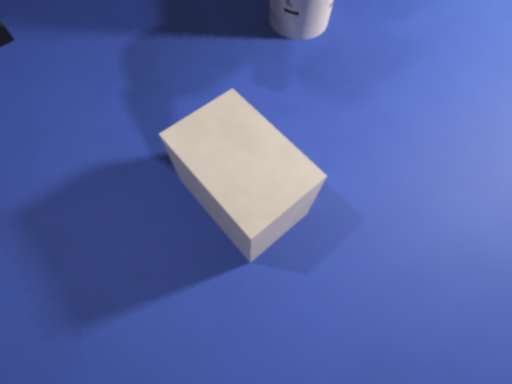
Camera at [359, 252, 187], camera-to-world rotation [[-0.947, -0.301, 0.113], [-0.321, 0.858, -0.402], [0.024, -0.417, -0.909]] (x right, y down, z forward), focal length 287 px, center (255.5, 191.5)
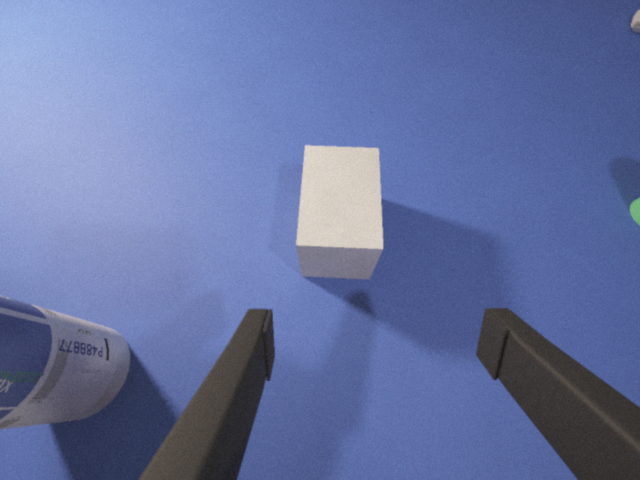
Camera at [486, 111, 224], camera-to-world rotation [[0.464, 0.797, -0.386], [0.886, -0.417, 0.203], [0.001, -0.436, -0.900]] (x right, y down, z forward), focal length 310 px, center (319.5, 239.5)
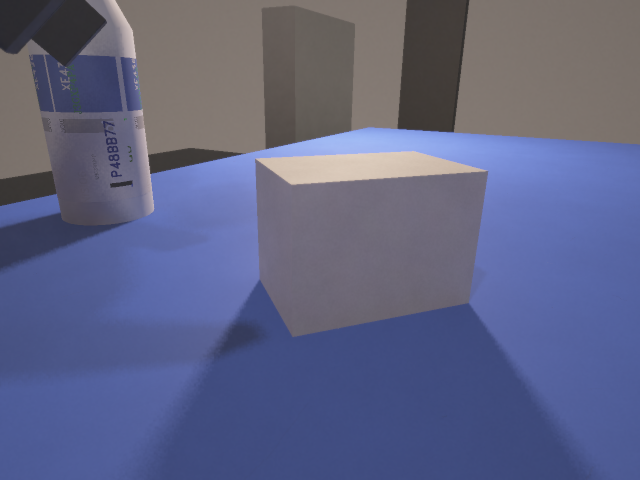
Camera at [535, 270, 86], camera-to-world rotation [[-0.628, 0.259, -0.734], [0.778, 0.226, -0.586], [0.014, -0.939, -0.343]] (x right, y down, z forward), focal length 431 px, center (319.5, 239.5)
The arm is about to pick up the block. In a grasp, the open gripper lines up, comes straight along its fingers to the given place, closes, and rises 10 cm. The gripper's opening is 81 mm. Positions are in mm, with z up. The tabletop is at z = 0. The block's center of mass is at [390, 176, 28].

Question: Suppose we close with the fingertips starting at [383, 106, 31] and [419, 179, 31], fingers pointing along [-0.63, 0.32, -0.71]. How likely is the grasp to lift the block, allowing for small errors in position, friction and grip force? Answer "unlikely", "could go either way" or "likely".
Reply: unlikely
